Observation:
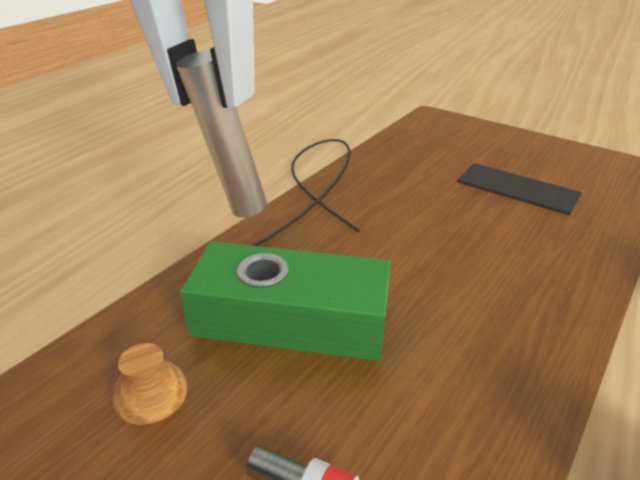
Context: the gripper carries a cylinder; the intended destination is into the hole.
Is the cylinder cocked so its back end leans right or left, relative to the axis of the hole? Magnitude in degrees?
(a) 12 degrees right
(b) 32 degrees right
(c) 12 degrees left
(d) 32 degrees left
c
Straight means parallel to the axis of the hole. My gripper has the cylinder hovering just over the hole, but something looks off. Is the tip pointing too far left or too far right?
Too far right.
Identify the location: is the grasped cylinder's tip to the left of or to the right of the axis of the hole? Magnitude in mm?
3 mm left
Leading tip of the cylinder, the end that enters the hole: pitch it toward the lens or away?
Toward the lens
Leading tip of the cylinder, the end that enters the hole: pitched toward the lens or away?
Away
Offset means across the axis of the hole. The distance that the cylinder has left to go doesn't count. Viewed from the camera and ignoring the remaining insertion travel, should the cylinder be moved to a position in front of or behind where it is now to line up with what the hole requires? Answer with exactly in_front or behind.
behind
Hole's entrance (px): (262, 268)
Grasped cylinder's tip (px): (249, 206)
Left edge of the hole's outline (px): (245, 269)
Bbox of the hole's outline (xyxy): [245, 257, 279, 279]
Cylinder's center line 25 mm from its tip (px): (231, 154)
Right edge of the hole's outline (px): (279, 266)
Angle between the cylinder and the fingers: 8 degrees
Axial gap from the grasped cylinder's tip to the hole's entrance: 39 mm
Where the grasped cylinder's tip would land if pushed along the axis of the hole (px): (256, 278)
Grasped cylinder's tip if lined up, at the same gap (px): (256, 196)
